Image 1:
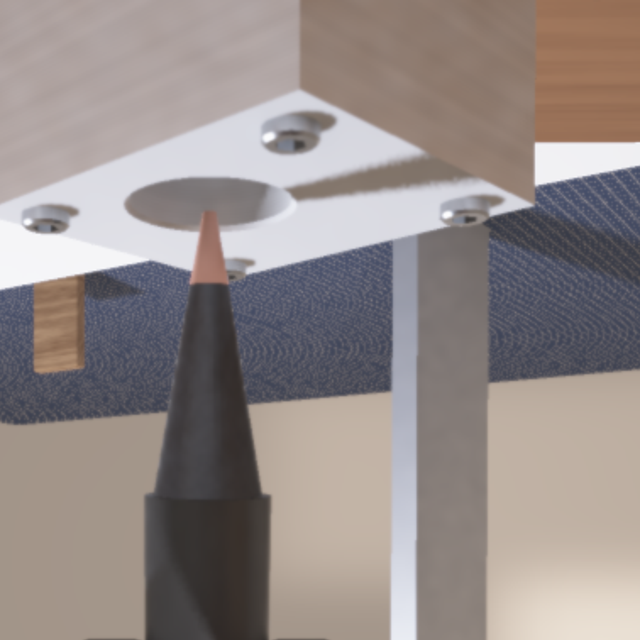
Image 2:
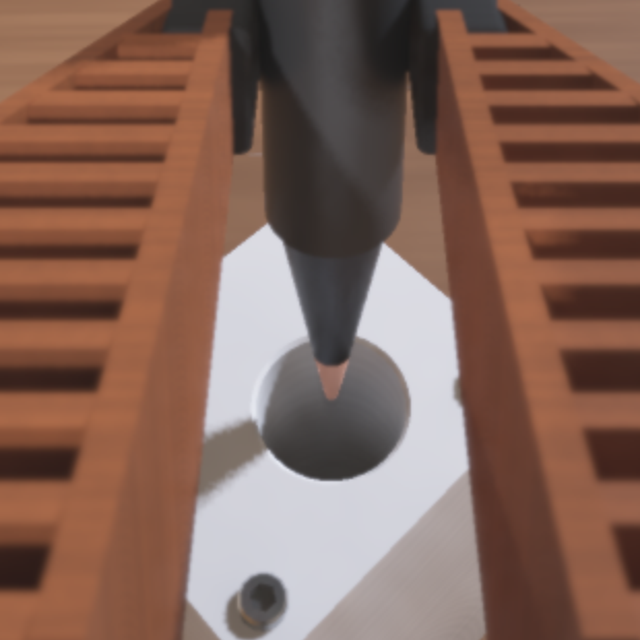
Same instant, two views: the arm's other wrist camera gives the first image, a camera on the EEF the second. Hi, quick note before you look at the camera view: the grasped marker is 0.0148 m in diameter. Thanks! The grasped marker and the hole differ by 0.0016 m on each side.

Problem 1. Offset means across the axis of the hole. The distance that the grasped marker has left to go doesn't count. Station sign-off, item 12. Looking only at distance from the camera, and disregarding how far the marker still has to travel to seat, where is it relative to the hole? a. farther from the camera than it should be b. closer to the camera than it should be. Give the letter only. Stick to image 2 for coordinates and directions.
a
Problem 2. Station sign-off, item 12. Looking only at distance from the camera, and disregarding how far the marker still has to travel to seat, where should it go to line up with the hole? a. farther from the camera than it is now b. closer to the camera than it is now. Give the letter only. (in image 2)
b
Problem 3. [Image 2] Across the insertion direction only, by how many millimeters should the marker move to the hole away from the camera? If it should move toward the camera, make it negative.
-1.1 mm
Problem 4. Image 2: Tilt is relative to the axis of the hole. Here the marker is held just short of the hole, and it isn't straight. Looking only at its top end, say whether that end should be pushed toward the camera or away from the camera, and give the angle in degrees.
Toward the camera, 7°
